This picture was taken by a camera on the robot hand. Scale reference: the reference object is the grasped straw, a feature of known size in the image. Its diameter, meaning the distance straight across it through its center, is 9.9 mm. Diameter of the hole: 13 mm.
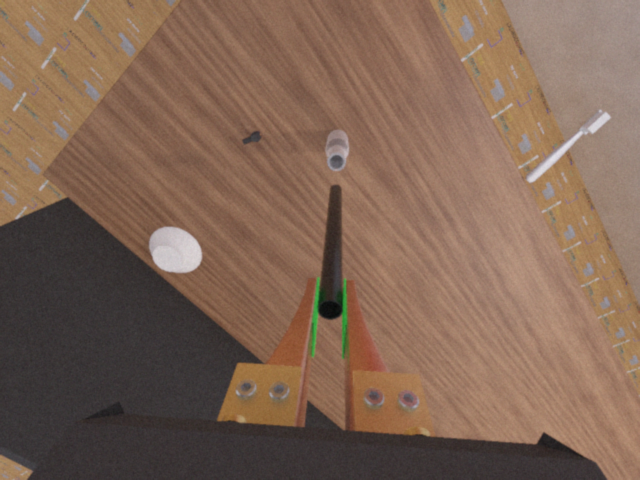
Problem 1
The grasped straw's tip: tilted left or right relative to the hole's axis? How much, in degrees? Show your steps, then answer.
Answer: Tip at [335, 190]
50 mm back along its center line: [334, 214]
If it were straight, that would be at [334, 214]
The difference has a component of 0.0 px right
At about 1.54 px/mm, that's 0.0 / 1.54 = 0.0 mm
Its back end leans asin(0.0 / 50) = 0° that way
So: 0°

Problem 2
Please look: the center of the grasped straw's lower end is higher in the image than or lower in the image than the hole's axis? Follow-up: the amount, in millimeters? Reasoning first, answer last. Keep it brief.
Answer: Tip at [335, 190], hole at [336, 162]
Gap along the axis ≈ 47.6 mm
Pushed straight in, it lands at [336, 173]
Its miss has a component of 11.9 px toward the bottom of the picture
Scale that way ≈ 1.08 px/mm
Offset = 11.9 / 1.08 = 11.0 mm
So: lower, 11.0 mm

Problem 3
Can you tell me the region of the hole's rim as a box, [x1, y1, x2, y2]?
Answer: [329, 154, 343, 169]

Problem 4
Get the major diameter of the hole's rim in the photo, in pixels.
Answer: 14 px

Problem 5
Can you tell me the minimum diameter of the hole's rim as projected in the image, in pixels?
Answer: 14 px

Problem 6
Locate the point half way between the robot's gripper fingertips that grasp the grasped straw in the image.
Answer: [330, 293]

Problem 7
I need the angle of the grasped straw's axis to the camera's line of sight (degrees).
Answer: 18°

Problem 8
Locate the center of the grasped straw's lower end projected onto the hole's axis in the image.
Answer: [335, 176]
